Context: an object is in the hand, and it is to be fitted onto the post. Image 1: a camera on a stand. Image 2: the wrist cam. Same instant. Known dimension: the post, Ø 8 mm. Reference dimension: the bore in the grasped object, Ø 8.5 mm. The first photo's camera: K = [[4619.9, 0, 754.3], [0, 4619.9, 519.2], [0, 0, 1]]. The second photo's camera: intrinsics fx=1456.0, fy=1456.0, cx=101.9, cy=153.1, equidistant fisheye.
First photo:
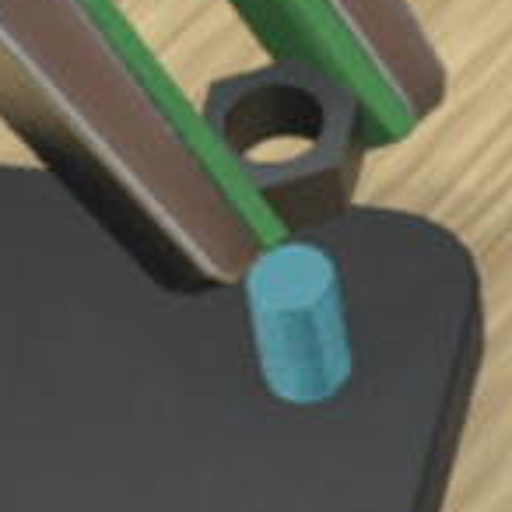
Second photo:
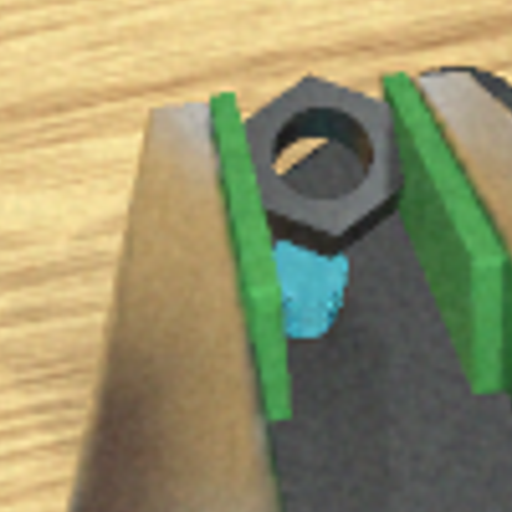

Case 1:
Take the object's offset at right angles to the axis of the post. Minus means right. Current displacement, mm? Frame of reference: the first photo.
-1.0 mm

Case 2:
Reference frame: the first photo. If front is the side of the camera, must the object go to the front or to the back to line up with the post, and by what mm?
To the back, 2.4 mm.
